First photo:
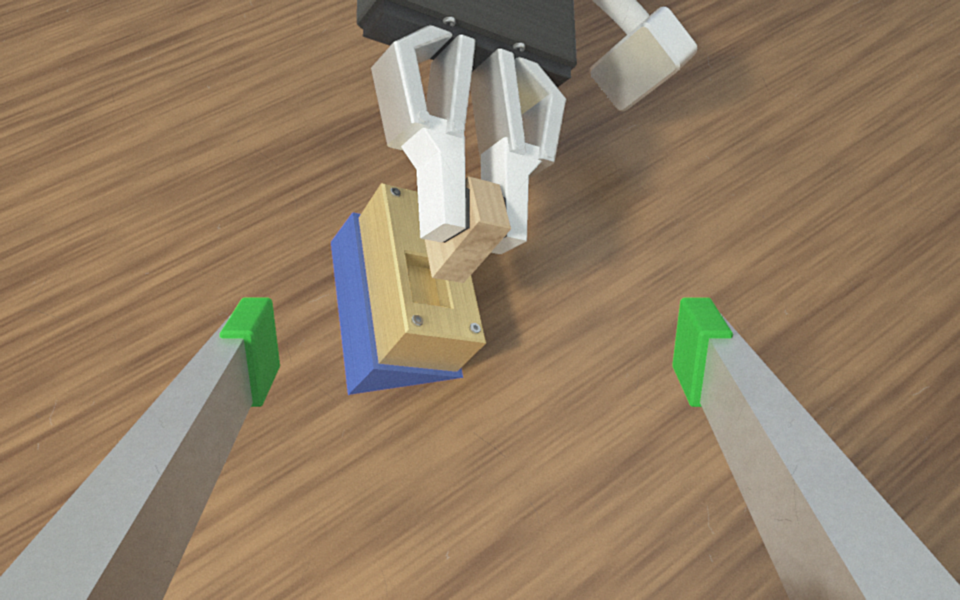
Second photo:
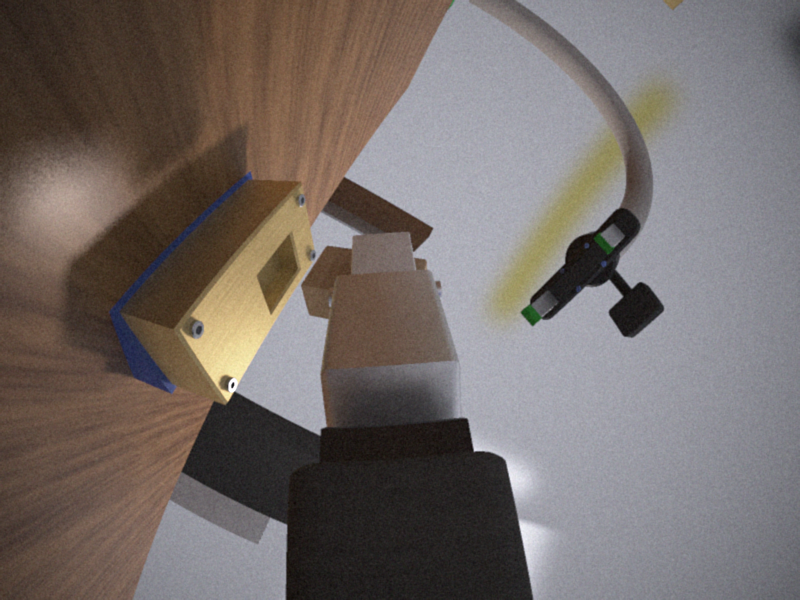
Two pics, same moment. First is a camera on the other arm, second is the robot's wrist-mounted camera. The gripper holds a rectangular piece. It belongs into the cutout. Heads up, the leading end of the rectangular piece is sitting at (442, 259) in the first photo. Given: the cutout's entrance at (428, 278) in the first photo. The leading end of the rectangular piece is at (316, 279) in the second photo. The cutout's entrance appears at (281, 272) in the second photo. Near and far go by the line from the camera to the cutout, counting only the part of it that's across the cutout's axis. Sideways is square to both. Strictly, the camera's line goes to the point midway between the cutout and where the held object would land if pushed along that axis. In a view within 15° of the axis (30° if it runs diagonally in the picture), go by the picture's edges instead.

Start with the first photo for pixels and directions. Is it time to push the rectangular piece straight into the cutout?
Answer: Yes. It's lined up and straight, so guide it straight in.
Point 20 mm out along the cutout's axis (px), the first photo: (450, 252)
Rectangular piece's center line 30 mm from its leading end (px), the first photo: (478, 215)
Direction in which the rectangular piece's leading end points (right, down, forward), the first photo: [-0.50, 0.53, 0.69]
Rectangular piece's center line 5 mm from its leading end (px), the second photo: (328, 281)
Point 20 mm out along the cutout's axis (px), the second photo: (328, 279)
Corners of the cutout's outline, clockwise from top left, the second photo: (291, 233), (300, 268), (271, 312), (258, 276)
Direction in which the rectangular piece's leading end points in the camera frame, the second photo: [-0.97, -0.16, 0.19]
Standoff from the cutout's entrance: 14.9 mm
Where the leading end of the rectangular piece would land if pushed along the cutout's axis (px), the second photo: (282, 273)
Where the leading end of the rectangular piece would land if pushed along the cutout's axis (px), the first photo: (426, 279)
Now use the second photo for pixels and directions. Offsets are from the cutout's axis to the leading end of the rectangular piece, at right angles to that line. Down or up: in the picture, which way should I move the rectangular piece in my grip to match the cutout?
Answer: up
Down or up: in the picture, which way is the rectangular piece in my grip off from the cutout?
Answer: down
